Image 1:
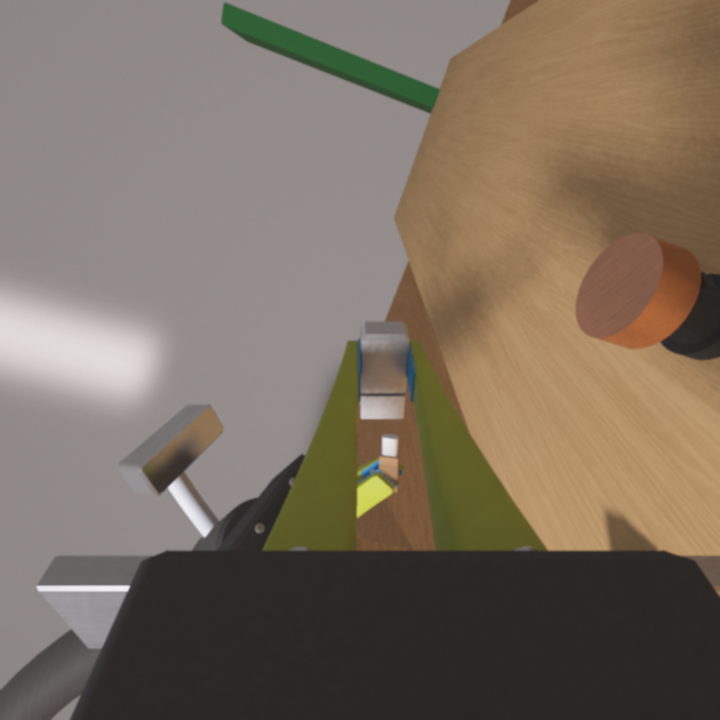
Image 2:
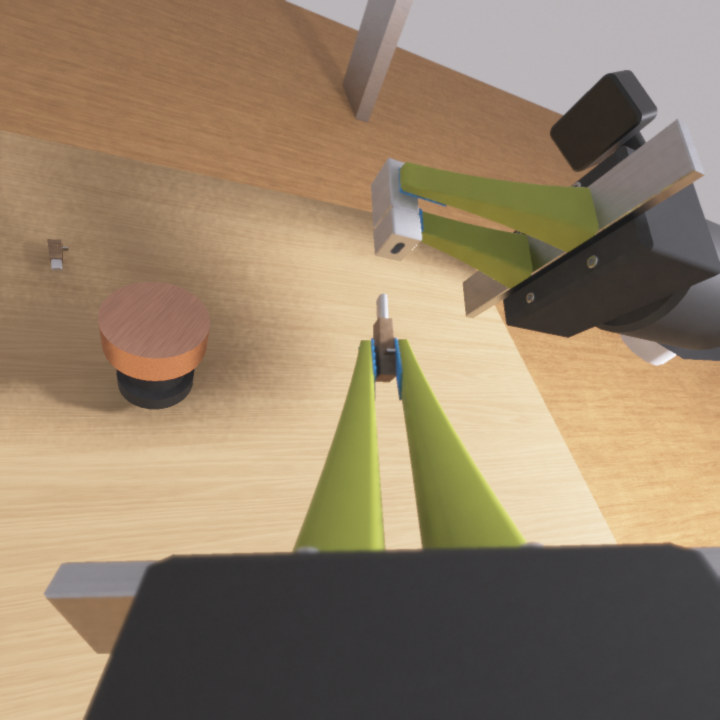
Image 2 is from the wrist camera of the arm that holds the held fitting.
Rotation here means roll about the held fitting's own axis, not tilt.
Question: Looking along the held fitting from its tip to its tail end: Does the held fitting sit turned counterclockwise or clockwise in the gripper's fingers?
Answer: counterclockwise

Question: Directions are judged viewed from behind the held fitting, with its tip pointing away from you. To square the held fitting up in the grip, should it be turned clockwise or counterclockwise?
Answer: counterclockwise
